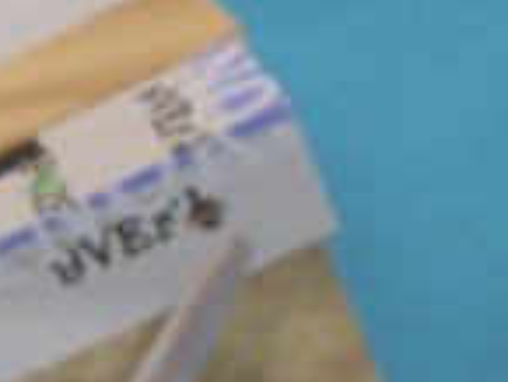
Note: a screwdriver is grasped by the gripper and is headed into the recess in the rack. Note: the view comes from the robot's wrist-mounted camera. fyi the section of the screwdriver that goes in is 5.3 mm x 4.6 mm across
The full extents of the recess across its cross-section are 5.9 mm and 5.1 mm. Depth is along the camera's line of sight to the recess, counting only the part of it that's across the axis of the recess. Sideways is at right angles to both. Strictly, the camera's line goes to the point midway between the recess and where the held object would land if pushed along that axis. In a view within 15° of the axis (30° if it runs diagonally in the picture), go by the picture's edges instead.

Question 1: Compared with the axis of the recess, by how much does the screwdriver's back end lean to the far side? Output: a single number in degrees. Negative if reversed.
-20
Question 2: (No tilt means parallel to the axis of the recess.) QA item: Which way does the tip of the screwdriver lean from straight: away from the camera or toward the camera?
The tip leans 20° away from the camera.
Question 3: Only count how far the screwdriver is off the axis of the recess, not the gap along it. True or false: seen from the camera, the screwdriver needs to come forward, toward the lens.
False
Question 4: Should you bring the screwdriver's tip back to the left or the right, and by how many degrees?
The left, 23°
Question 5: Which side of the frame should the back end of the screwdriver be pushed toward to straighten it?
Right
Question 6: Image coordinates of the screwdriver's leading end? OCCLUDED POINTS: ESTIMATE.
(234, 251)
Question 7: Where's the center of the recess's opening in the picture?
(206, 215)
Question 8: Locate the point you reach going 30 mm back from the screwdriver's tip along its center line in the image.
(173, 361)
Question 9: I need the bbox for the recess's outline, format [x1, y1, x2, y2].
[186, 196, 225, 233]
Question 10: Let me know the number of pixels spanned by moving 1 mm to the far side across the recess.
6.3
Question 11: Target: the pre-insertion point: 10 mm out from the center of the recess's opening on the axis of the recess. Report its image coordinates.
(228, 249)
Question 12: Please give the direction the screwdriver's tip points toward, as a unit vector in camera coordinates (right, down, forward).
[0.41, -0.37, 0.83]
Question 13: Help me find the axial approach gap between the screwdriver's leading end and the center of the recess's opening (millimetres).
15.7 mm
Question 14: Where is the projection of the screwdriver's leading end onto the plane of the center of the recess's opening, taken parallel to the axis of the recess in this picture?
(198, 196)
